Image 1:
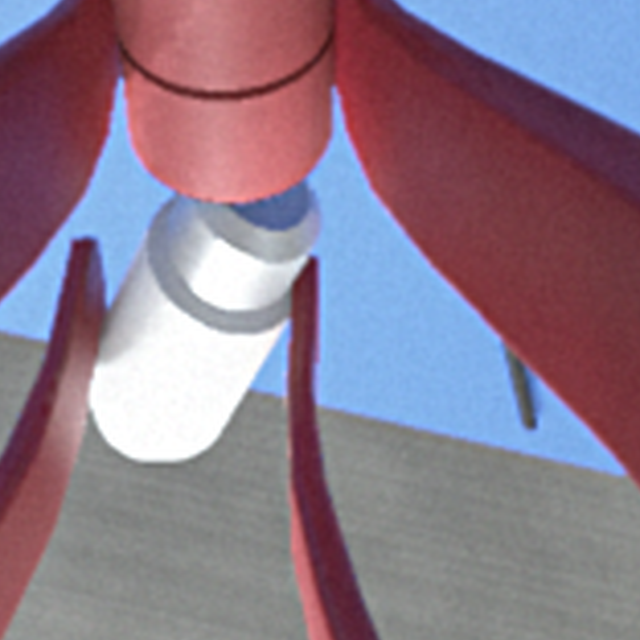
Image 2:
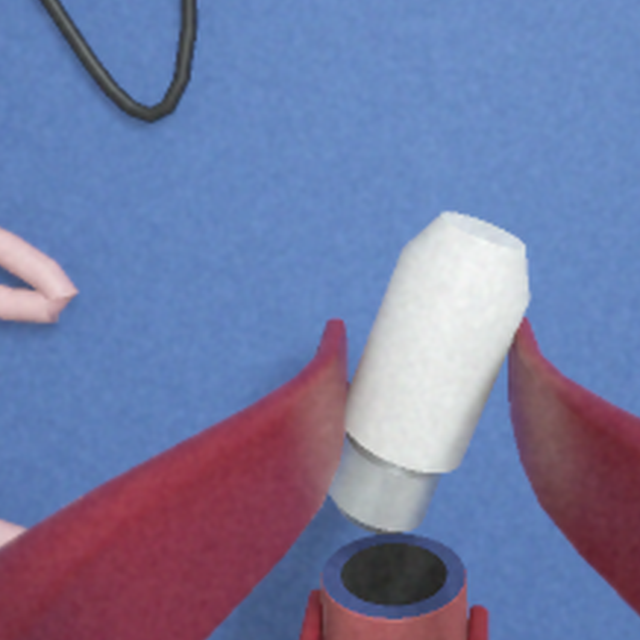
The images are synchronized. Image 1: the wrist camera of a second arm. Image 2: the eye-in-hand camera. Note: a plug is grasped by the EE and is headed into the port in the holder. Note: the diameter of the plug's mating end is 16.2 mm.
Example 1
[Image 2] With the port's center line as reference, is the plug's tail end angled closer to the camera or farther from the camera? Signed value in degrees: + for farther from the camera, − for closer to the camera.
-1
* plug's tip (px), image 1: (264,187)
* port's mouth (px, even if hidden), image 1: (230,120)
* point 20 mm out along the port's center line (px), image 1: (237,239)
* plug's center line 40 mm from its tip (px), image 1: (160,374)
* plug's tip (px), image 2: (370,511)
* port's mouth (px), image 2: (393,573)
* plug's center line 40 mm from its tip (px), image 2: (462,282)
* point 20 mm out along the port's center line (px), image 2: (390,456)
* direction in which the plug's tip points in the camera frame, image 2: [-0.34, 0.92, 0.21]
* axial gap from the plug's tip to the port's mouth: 11 mm
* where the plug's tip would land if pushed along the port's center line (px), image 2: (372,572)
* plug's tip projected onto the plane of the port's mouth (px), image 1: (261,121)

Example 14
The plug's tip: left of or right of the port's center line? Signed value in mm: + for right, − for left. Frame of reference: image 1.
3

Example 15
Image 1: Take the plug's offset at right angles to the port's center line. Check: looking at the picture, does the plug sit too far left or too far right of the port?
Too far right
